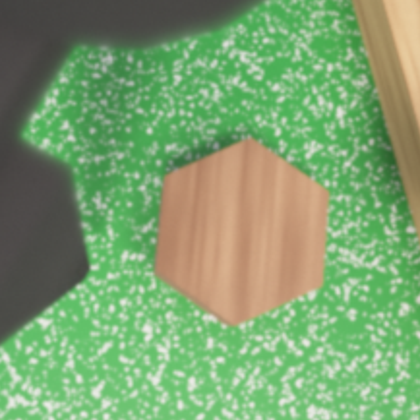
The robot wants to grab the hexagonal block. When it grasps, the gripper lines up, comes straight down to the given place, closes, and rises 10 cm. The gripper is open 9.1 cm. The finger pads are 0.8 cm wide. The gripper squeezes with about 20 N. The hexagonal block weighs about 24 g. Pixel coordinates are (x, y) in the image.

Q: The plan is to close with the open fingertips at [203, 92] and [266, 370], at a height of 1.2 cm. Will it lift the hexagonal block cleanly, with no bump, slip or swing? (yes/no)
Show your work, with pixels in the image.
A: Way in: clear.
The fingers overlap it by 0.6 cm from their tips.
Width at the pads: 5.3 cm
Once gripped, the pads press on it about 10° from head-on.
Weight: about 24 g
Center of mass: [237, 234], 0.2 cm horizontally from the middle of where it's gripped
The pads can hold that.
Answer: yes
